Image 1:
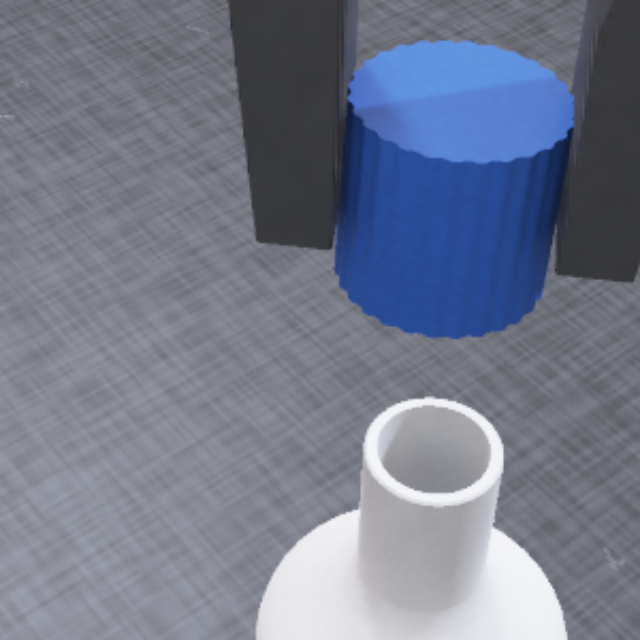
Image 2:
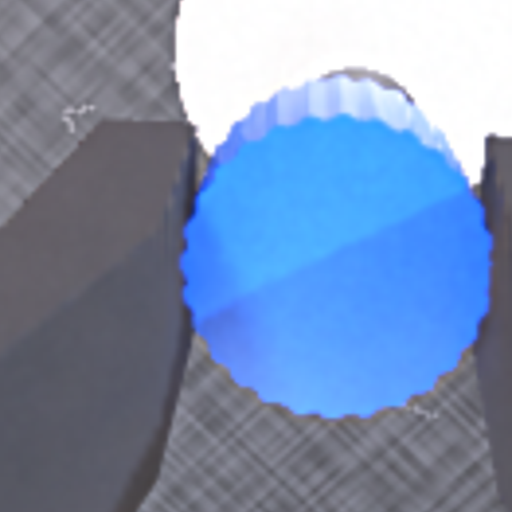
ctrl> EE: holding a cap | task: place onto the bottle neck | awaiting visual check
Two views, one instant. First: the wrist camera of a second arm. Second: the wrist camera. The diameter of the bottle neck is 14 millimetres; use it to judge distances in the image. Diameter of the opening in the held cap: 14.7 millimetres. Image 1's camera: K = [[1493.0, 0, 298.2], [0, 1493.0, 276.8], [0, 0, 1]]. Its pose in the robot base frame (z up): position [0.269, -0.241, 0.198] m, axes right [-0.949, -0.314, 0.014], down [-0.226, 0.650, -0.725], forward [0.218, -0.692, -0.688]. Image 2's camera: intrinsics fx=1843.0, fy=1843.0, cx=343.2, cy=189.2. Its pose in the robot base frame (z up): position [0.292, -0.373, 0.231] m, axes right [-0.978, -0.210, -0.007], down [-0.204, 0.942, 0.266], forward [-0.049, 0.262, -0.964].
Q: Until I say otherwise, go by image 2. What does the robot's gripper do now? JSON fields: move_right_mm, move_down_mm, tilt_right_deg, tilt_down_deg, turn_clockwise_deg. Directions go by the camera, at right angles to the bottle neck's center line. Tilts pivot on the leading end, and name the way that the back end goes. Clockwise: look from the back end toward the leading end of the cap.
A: {"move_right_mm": 1.4, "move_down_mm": 0.4, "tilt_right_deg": -1, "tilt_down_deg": 5, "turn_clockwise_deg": 0}
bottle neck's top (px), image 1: [433, 448]
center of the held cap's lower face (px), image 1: [439, 269]
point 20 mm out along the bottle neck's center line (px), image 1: [450, 306]
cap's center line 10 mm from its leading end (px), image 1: [451, 178]
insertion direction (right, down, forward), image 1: [-0.01, 0.73, 0.69]
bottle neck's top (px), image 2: [355, 134]
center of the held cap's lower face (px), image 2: [334, 210]
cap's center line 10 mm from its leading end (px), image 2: [336, 240]
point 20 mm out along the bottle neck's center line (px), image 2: [354, 200]
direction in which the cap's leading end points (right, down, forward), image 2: [-0.02, -0.18, 0.98]
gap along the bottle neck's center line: 2.40 cm
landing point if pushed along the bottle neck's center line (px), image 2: [338, 129]
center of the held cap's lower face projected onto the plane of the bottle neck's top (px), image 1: [420, 443]
